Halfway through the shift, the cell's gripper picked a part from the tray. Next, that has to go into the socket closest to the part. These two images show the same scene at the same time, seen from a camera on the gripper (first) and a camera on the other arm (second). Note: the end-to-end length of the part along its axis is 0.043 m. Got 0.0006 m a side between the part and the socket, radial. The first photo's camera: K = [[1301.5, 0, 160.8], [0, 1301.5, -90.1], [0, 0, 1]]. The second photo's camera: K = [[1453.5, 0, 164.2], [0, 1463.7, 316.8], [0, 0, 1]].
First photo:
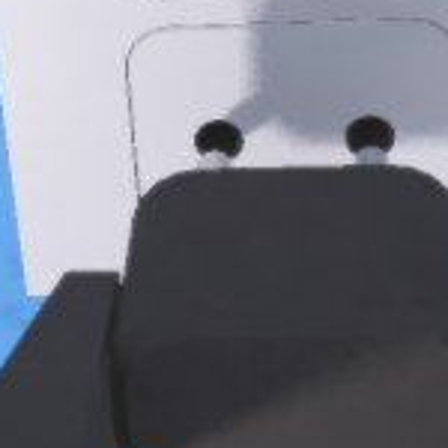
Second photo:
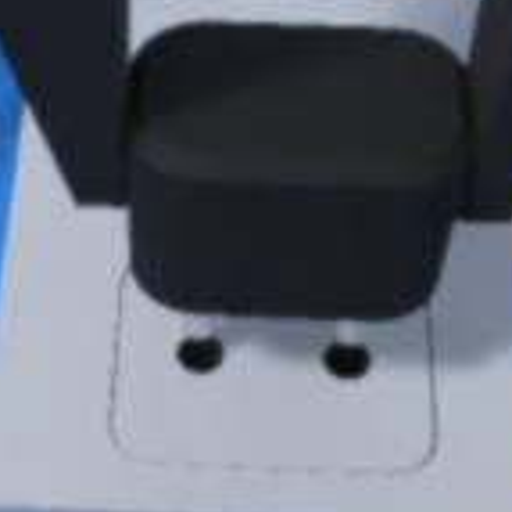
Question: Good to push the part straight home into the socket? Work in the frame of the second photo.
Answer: Yes. It's lined up and straight, so guide it straight in.
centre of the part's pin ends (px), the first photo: [292, 162]
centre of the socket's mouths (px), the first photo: [294, 139]
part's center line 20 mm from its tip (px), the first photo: [296, 263]
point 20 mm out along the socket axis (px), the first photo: [298, 233]
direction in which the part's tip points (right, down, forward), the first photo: [0.07, -0.36, 0.93]
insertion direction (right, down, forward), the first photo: [0.07, -0.36, 0.93]
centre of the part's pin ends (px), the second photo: [274, 329]
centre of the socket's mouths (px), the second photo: [273, 356]
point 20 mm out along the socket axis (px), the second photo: [284, 263]
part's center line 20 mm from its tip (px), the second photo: [285, 231]
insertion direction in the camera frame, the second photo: [0.00, 0.57, 0.82]
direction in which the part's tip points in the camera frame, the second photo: [0.00, 0.57, 0.82]
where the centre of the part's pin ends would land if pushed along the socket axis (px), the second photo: [271, 354]
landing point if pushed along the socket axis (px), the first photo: [291, 137]
